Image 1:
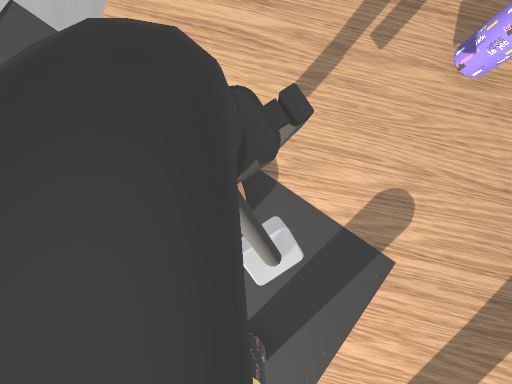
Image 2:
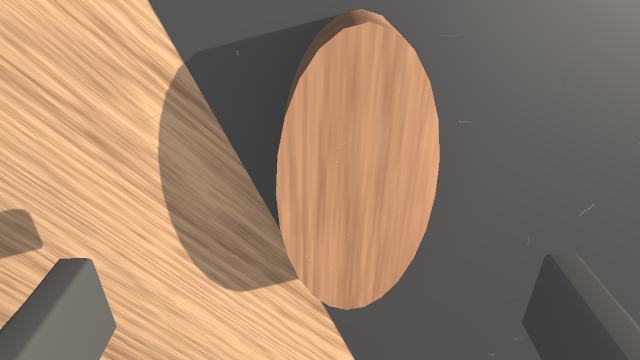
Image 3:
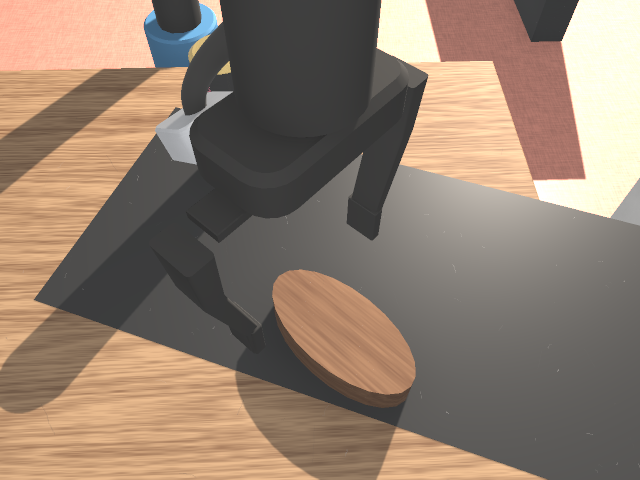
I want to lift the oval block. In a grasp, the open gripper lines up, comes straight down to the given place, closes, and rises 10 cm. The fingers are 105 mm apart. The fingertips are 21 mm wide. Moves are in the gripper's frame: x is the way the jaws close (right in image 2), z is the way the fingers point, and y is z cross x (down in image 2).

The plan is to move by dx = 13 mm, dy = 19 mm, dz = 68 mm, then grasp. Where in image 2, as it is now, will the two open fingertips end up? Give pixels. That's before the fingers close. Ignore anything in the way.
[223, 205] and [477, 203]

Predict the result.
The fingers miss it, and close on air.

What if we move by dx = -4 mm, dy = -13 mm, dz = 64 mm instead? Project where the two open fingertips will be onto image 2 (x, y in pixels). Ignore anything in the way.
[163, 138] and [450, 136]

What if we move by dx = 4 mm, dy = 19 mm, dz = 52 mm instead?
[190, 228] and [468, 225]

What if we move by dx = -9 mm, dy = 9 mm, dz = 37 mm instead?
[135, 231] and [450, 228]

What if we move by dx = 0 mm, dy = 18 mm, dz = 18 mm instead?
[147, 293] and [490, 290]

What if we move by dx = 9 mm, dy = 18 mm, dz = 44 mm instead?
[197, 239] and [488, 236]
